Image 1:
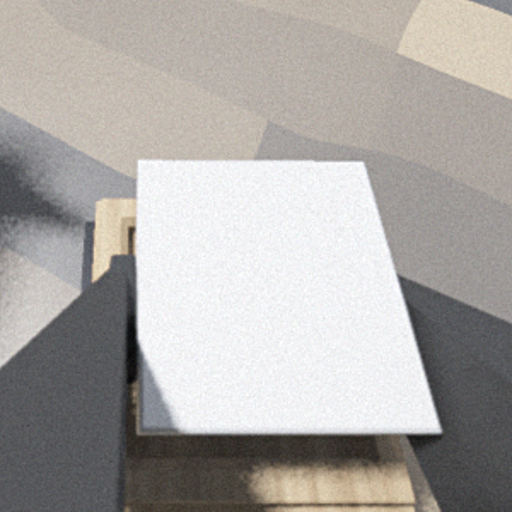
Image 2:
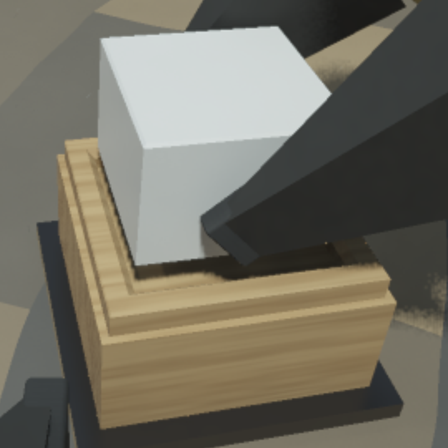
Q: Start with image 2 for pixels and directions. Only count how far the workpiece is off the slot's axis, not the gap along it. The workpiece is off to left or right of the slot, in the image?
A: Left

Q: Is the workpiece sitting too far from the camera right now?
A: No
